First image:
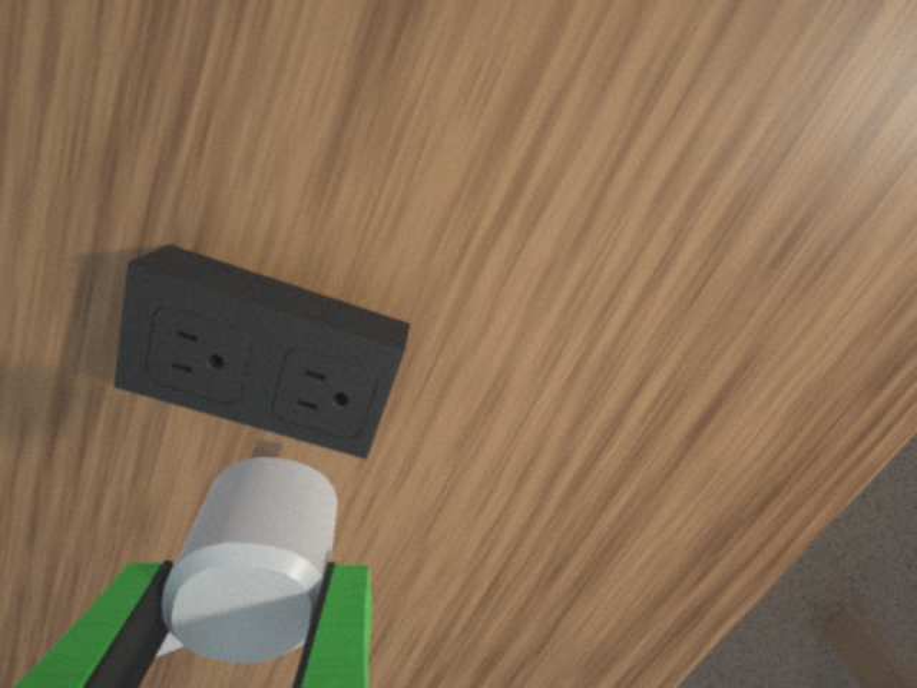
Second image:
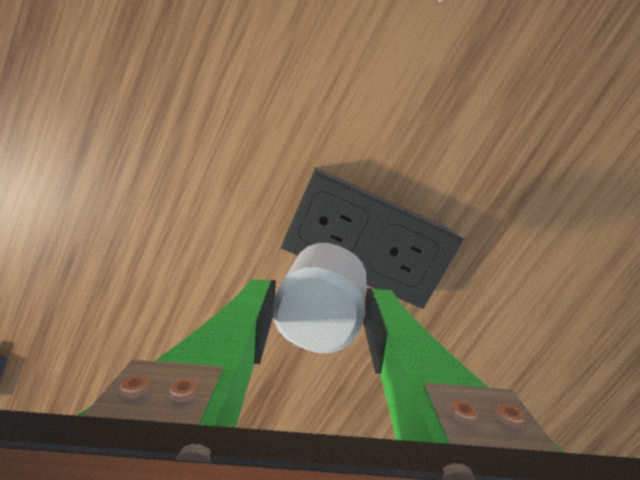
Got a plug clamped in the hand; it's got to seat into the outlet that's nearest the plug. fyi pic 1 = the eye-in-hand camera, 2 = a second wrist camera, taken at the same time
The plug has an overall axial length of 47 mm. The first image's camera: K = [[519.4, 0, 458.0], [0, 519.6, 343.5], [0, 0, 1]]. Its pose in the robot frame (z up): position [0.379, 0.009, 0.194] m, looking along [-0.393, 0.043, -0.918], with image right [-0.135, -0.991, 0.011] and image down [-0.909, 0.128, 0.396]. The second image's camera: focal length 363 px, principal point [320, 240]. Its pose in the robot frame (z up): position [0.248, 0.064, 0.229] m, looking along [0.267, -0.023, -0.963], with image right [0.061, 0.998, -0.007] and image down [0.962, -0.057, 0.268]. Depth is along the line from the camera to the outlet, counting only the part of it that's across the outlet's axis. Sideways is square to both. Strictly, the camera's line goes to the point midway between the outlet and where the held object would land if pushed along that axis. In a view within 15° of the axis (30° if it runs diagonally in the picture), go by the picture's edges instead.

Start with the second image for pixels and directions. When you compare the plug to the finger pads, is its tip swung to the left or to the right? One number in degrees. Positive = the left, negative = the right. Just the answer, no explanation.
-7.5
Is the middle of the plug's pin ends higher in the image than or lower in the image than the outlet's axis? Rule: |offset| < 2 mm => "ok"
lower
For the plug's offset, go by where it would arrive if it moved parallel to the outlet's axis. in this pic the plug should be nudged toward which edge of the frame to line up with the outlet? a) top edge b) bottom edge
a
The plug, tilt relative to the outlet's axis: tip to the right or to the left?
right
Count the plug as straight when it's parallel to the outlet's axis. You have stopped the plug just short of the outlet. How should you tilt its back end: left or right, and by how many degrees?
Right, 7.3°
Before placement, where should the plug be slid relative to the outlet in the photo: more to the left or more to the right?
It should be slid more to the right.
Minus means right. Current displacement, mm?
2 mm
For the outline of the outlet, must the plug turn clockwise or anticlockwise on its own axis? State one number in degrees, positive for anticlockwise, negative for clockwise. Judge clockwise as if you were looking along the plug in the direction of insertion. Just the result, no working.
-1.9
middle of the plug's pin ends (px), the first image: [285, 466]
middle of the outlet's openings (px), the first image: [324, 395]
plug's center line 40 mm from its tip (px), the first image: [250, 586]
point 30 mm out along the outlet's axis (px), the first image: [302, 442]
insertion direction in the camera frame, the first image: [-0.01, -0.40, 0.92]
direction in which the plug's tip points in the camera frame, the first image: [-0.14, -0.37, 0.92]
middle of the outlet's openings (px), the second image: [333, 225]
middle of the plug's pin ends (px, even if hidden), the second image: [331, 264]
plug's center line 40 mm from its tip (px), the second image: [319, 305]
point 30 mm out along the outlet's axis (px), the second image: [335, 239]
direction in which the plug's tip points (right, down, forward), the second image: [0.13, -0.27, 0.95]
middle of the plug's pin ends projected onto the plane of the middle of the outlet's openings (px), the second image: [329, 235]
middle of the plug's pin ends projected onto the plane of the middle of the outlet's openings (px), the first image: [326, 380]
